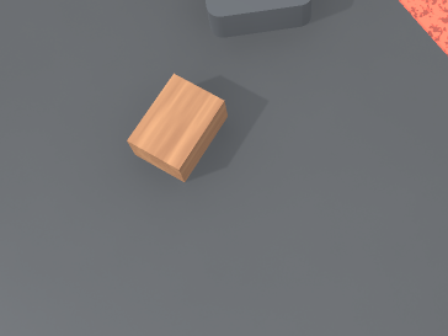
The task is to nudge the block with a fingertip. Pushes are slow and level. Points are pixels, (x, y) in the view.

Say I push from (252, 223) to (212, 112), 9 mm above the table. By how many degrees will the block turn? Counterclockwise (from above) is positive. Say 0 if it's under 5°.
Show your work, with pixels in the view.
In the view, it goes mostly up.
The center of mass is at (179, 128).
The push's line passes right of the center of mass.
Pushing up, right of the center of mass, turns it counterclockwise.
Answer: 30
